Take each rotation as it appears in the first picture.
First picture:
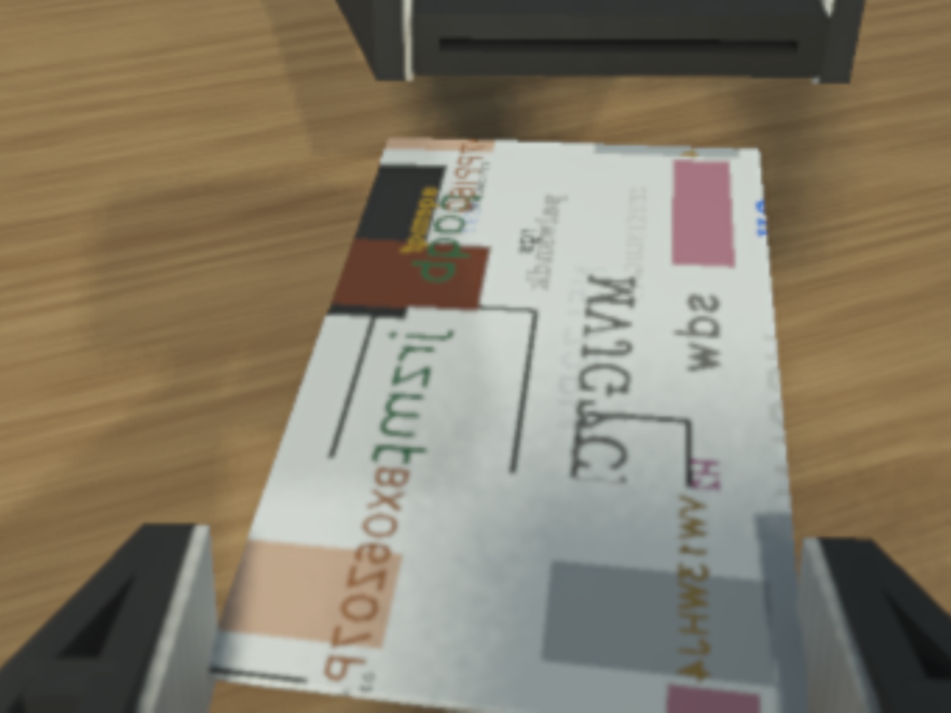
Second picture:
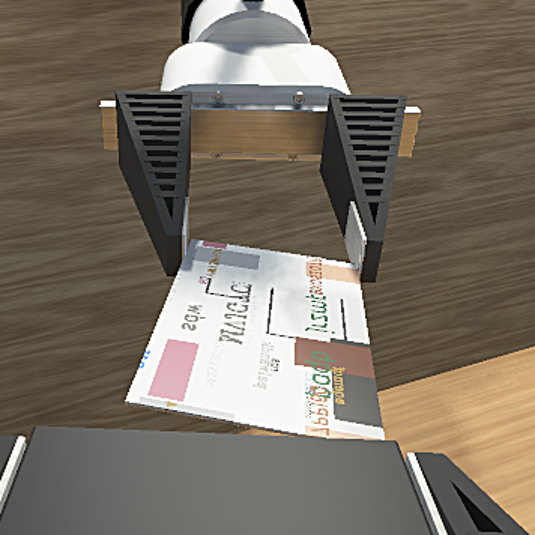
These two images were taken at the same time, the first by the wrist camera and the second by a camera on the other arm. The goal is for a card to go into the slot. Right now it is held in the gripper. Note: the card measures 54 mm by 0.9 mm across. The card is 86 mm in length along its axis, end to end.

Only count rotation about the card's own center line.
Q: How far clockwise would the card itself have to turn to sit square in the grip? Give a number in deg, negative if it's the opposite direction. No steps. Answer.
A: +4
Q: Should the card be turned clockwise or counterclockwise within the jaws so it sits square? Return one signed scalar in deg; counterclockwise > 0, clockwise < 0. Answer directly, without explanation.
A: -4
